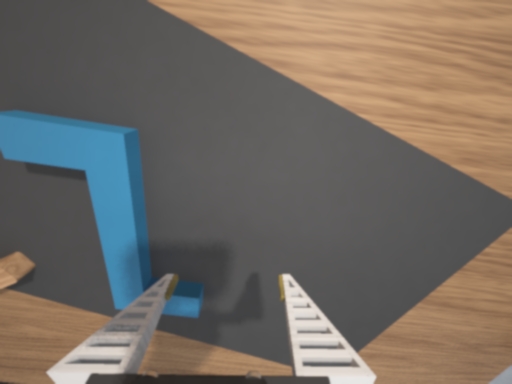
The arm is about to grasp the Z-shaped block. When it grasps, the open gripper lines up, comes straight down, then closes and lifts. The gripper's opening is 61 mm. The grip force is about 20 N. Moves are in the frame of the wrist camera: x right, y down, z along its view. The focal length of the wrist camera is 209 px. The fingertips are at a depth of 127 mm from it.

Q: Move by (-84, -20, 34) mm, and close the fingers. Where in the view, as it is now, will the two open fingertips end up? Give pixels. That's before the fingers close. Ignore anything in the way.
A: (86, 232) and (164, 232)

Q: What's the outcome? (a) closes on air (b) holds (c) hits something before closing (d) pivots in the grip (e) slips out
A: b

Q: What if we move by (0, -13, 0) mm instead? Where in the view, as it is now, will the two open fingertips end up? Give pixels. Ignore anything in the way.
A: (179, 254) and (279, 255)
